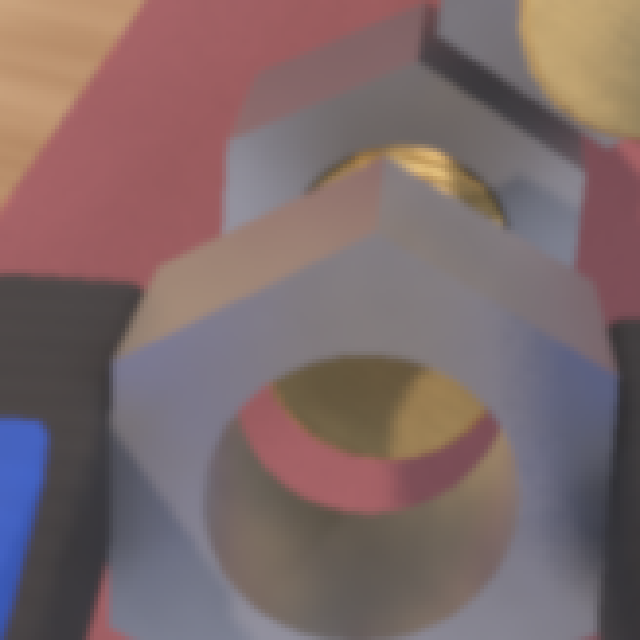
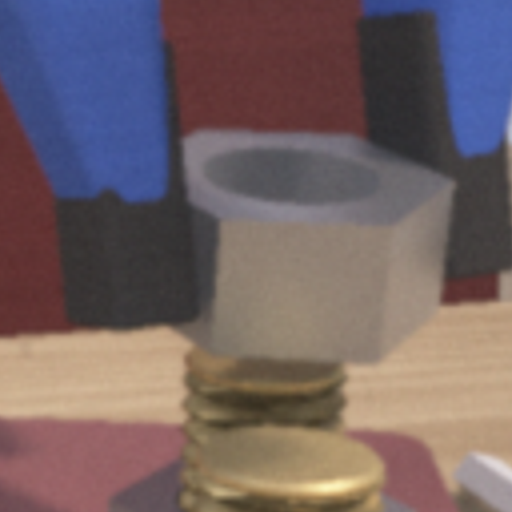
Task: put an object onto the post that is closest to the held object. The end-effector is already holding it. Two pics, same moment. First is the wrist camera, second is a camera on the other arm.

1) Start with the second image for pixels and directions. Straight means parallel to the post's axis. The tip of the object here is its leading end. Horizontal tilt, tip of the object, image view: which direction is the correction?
Right

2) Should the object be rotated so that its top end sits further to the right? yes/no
no

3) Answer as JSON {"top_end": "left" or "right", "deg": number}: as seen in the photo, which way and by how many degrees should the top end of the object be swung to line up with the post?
{"top_end": "left", "deg": 3}

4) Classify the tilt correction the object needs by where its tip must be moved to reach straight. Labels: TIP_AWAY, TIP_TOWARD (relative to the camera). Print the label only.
TIP_TOWARD

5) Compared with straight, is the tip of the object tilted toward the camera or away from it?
The tip is tilted 7° away from the camera.

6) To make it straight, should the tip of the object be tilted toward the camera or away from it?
The tip should be tilted 7° toward the camera.

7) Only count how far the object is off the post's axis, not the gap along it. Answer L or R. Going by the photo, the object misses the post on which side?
R

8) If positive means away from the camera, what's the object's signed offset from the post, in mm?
-0.9 mm

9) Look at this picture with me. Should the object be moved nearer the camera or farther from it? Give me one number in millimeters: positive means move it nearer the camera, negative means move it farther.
-0.9 mm
